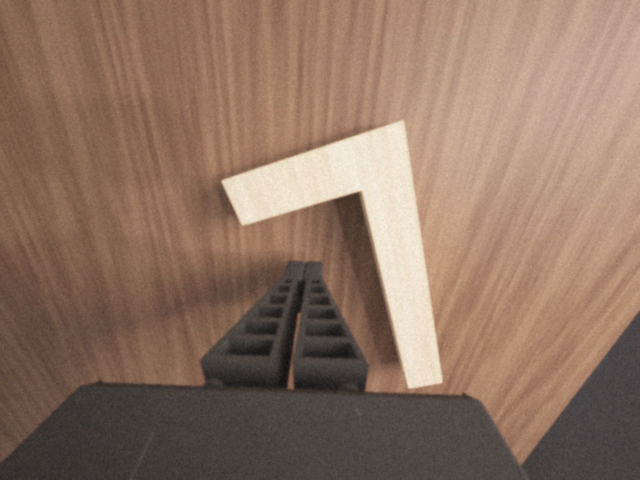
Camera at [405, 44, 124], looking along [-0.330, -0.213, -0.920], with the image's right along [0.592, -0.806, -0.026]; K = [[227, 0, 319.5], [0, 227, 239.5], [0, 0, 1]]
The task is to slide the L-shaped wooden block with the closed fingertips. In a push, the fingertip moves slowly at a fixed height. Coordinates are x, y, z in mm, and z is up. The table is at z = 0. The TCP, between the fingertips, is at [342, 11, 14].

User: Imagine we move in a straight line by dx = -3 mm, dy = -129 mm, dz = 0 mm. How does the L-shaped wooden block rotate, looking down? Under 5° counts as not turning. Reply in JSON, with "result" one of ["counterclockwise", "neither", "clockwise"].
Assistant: {"result": "counterclockwise"}

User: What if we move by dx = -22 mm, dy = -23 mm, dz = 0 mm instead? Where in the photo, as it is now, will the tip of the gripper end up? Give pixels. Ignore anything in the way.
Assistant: [315, 320]

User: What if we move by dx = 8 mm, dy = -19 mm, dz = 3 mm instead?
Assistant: [341, 287]

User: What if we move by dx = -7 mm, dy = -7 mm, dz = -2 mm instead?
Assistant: [308, 288]

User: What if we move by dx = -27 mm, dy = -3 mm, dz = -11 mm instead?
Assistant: [286, 297]

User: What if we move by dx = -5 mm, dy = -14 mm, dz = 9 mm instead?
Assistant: [318, 304]

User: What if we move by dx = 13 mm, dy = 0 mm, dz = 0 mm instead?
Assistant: [319, 260]
